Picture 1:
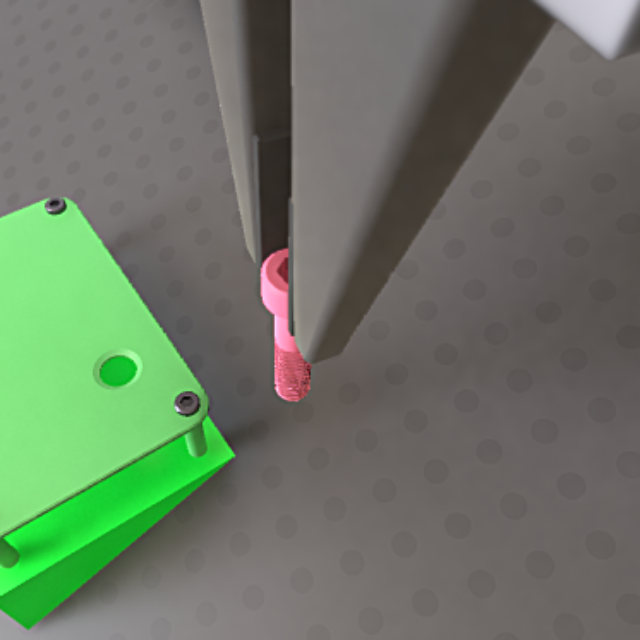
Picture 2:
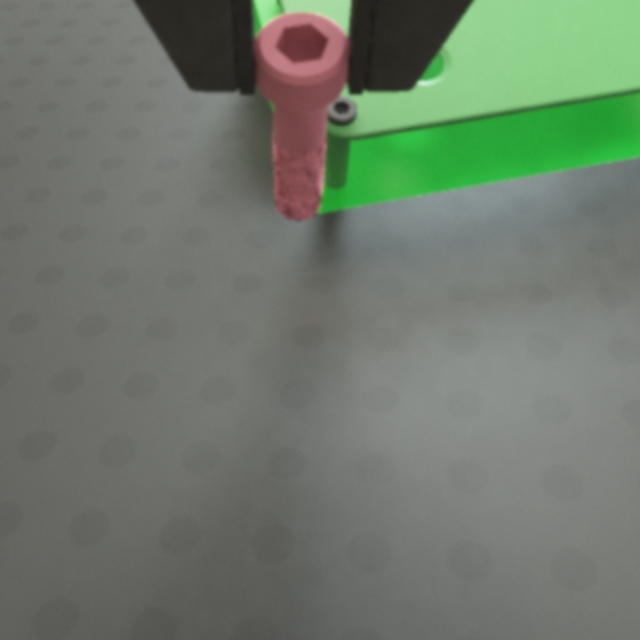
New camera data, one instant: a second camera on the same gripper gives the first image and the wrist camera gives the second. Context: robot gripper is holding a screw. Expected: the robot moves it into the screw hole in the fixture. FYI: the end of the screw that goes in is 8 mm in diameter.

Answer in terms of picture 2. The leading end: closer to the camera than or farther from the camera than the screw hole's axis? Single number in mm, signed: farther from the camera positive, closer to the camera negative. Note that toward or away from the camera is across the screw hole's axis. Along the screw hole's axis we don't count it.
-39.2
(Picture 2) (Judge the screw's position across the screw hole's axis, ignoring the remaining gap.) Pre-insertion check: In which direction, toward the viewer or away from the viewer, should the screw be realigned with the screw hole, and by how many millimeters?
Away from the viewer, 39.2 mm
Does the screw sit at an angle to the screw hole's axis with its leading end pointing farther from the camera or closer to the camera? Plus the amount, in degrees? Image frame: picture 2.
0°
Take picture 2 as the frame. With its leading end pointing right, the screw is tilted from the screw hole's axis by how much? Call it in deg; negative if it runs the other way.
0
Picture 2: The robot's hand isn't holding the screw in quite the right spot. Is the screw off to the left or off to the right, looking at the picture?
It's off to the left.
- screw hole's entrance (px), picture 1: (117, 368)
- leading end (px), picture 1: (292, 386)
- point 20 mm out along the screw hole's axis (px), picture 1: (98, 319)
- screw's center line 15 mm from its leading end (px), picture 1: (293, 349)
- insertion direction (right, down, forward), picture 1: [0.00, 0.57, 0.82]
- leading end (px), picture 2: (298, 201)
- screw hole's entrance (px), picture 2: (421, 60)
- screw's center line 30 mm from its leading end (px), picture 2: (300, 90)
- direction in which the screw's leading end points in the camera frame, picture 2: [0.00, 0.57, 0.82]
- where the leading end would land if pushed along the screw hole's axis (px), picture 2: (297, 221)
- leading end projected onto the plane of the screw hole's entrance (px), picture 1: (292, 401)
